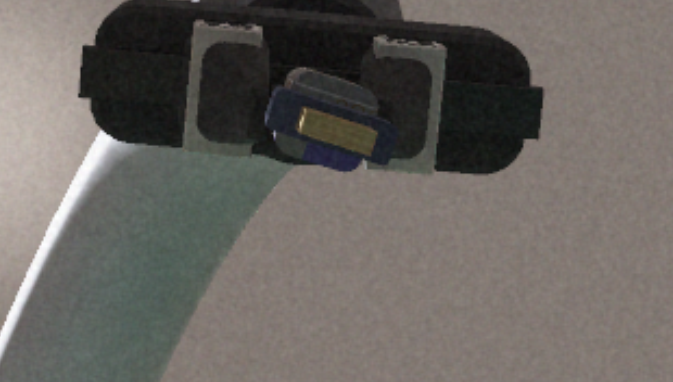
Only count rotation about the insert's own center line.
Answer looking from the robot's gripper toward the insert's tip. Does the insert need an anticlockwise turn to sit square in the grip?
no
